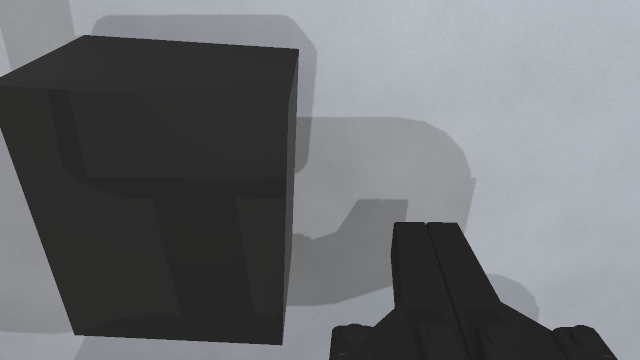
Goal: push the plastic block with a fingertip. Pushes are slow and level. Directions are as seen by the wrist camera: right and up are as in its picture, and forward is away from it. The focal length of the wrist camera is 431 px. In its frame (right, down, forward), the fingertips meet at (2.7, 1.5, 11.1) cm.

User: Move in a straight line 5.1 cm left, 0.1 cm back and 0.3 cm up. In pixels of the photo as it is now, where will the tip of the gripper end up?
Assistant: (225, 229)

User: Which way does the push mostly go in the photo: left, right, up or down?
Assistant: left

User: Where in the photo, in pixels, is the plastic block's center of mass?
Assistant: (185, 193)

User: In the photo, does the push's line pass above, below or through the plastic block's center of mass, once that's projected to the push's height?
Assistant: Through it

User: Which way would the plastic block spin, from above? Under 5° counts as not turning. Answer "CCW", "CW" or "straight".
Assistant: straight

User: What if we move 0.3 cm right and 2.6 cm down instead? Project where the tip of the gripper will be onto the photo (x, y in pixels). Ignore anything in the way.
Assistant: (434, 338)
